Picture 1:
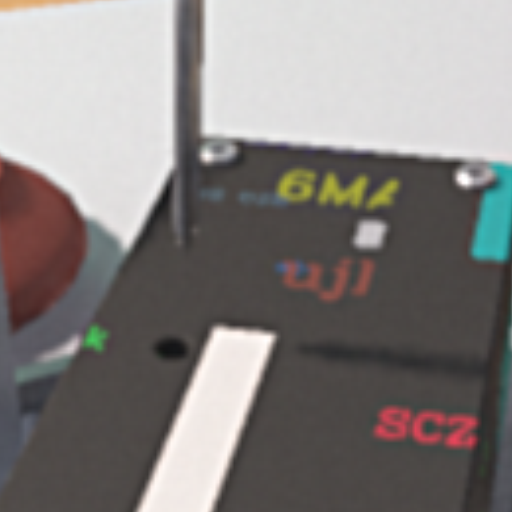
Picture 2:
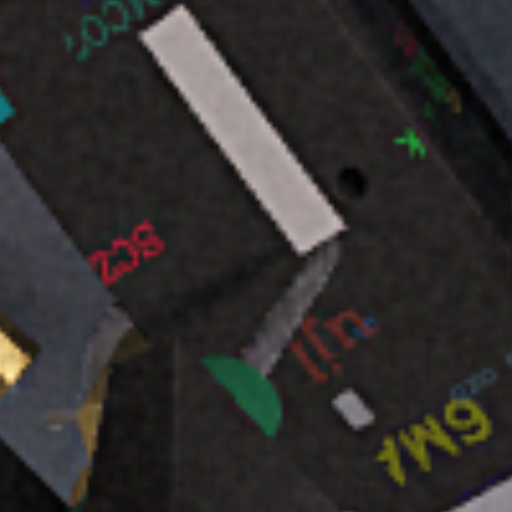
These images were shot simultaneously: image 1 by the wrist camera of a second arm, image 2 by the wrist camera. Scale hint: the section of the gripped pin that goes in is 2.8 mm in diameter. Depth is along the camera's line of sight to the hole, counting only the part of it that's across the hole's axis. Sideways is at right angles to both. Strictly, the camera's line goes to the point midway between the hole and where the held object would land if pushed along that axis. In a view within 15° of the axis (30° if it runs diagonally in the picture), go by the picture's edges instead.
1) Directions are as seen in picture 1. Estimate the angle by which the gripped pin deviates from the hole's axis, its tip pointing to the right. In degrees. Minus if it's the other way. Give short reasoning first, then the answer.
Tip at [186, 251]
20 mm back along its center line: [188, 83]
If it were straight, that would be at [170, 79]
The difference has a component of 17.2 px to the right
At about 10.74 px/mm, that's 17.2 / 10.74 = 1.6 mm
Its tail end leans asin(1.6 / 20) = 5° that way, so its tip points to the left
Final answer: -5

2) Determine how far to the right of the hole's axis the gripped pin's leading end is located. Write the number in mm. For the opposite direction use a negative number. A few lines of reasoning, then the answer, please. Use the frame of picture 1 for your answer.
Tip at [186, 251], hole at [173, 347]
Gap along the axis ≈ 10.9 mm
Pushed straight in, it lands at [193, 335]
Its miss has a component of 21.0 px to the right
Scale that way ≈ 9.64 px/mm
Offset = 21.0 / 9.64 = 2.2 mm
Final answer: +2.2

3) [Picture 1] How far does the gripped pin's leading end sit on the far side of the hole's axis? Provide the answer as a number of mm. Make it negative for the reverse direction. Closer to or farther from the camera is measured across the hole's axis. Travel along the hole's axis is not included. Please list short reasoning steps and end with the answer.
Picture 1: tip at [186, 251], hole at [173, 347]
Picture 2: tip at [336, 237], hole at [350, 184]
Let g be the gap along the axis, d the offset away from picture 1's camera, and s the offset to the right in picture 1
s ≈ 2.2 mm
In picture 1 it looks 9.4 mm out along the axis: 0.77 g + 0.63 d - 0.01 s = 9.4
In picture 2 it looks 1.2 mm across the axis (right is positive): 0.99 d - 0.17 s = 1.2
Solving: g = 10.9 mm, d = 1.6 mm
Final answer: +1.6
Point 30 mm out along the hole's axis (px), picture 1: [148, 98]
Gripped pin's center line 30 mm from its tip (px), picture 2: [255, 361]
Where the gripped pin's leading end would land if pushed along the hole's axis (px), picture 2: [351, 206]
